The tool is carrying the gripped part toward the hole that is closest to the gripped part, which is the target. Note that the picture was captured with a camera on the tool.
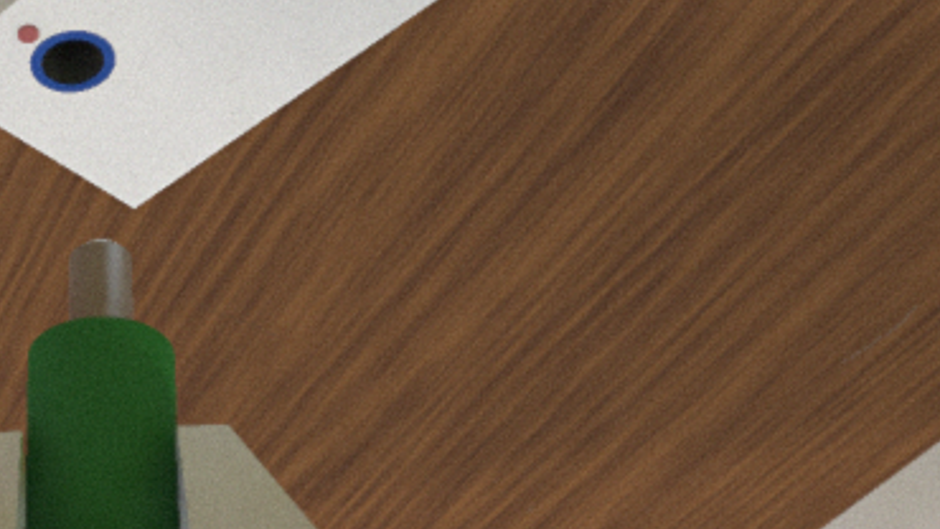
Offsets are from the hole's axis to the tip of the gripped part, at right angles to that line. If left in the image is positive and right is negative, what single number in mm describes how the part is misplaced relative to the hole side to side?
-0.6 mm

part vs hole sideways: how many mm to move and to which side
0.6 mm, left

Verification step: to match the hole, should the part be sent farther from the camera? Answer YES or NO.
NO

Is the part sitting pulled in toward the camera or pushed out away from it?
Pushed out away from the camera, 2.2 mm.

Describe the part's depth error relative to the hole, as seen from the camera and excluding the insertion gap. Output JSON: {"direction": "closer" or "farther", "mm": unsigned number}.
{"direction": "farther", "mm": 2.2}

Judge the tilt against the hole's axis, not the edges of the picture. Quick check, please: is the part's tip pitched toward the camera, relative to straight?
Yes

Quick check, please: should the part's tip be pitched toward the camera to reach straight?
No

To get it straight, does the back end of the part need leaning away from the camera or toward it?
Toward the camera

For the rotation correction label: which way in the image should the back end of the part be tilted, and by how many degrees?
Right, 4.7°

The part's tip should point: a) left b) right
a
